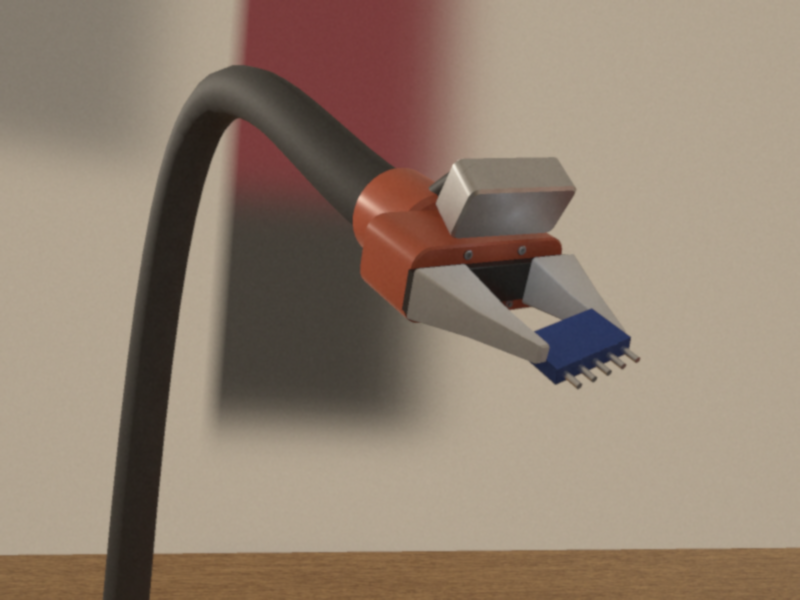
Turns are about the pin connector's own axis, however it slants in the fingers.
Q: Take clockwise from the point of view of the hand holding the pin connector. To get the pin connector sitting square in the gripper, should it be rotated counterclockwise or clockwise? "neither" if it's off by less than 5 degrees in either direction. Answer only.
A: Counterclockwise
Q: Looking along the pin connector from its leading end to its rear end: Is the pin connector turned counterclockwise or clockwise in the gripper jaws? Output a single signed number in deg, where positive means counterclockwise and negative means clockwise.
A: 14
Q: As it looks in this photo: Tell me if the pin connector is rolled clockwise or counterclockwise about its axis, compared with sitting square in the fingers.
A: Counterclockwise
